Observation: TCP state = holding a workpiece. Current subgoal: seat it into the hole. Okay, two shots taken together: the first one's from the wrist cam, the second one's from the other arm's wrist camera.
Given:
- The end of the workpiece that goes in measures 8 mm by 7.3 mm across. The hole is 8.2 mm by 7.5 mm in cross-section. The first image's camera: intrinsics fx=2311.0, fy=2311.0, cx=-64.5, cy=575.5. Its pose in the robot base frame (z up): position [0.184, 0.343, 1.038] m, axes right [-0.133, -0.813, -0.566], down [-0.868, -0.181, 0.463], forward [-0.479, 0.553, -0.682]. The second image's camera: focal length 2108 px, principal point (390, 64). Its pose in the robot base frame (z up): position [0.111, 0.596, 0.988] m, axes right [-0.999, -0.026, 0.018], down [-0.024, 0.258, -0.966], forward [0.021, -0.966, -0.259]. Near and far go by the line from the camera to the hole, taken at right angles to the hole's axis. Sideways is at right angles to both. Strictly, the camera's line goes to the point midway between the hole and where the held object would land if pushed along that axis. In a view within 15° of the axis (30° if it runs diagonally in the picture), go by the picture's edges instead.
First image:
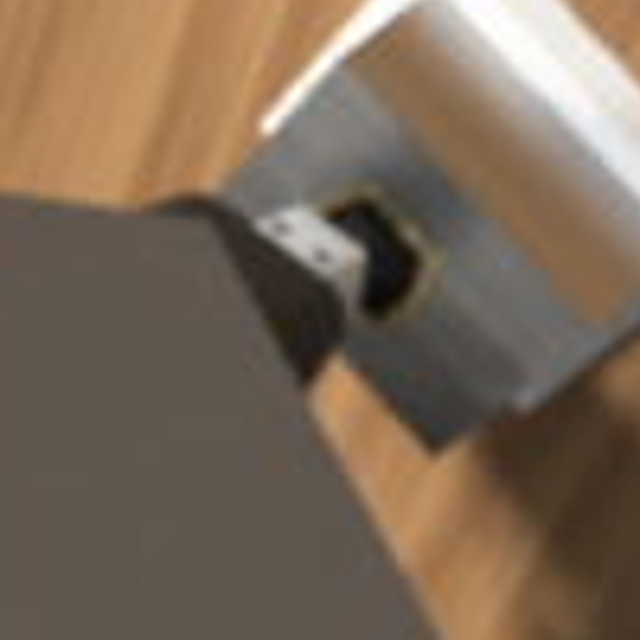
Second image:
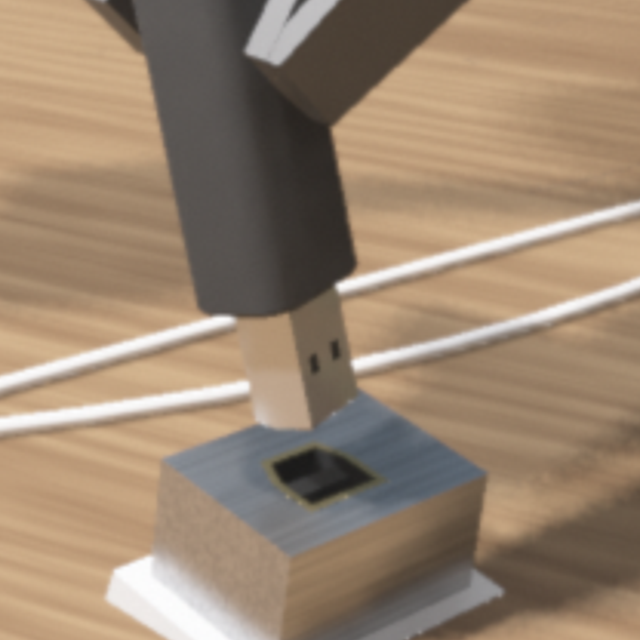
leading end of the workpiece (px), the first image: (308, 271)
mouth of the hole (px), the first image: (367, 255)
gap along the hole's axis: 6.6 mm
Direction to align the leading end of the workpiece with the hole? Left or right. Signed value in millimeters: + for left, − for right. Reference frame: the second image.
-2.0
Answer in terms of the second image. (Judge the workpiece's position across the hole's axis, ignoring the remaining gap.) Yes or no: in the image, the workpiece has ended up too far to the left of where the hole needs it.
Yes
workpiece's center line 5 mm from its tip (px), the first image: (278, 285)
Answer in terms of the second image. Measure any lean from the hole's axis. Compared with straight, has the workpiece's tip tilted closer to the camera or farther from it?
Closer to the camera.
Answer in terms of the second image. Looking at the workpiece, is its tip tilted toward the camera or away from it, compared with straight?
toward
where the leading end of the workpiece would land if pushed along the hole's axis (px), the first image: (359, 228)
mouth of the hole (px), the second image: (318, 473)
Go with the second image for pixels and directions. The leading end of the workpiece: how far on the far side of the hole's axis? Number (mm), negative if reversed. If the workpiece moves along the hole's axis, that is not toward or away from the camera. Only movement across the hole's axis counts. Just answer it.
-0.4
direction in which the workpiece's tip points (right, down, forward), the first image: [0.53, -0.29, 0.80]
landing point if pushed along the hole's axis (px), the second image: (297, 473)
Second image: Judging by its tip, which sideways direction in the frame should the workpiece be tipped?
Left
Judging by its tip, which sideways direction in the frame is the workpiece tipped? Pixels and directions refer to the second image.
Right
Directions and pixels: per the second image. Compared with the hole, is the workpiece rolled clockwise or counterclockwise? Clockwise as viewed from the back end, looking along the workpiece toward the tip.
counterclockwise
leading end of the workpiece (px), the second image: (304, 413)
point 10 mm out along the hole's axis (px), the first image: (290, 321)
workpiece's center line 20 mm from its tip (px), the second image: (263, 209)
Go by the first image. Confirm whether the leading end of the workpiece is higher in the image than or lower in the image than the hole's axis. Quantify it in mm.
1.8 mm higher
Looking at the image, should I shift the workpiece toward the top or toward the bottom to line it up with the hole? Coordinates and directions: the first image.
Shift it toward the bottom of the image.
